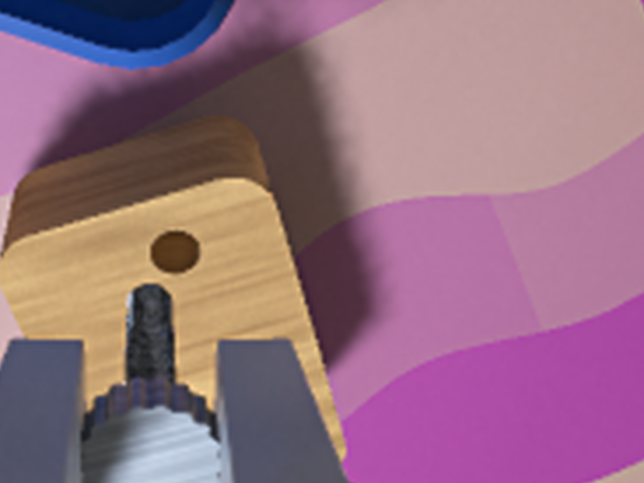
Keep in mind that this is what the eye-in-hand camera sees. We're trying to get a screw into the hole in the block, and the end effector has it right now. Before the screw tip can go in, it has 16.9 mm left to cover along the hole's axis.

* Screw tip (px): (150, 301)
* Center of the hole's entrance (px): (175, 252)
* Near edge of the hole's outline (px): (173, 230)
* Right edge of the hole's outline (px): (200, 250)
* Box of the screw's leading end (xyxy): [127, 282, 172, 321]
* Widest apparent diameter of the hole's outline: 51 px
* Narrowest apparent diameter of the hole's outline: 44 px
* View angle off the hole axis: 30°
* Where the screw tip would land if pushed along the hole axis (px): (147, 237)
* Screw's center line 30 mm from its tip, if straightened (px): (157, 458)

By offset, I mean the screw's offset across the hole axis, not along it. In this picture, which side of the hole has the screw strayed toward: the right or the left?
It has strayed toward the left.

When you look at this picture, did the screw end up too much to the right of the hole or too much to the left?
left

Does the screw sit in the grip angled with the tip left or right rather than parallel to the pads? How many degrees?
0°

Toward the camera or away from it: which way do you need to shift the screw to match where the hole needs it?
Away

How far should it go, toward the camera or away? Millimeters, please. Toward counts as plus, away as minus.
-2.8 mm

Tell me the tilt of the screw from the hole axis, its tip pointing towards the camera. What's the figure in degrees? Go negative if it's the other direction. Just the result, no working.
-5

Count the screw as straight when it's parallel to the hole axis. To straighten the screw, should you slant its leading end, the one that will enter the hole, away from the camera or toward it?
toward
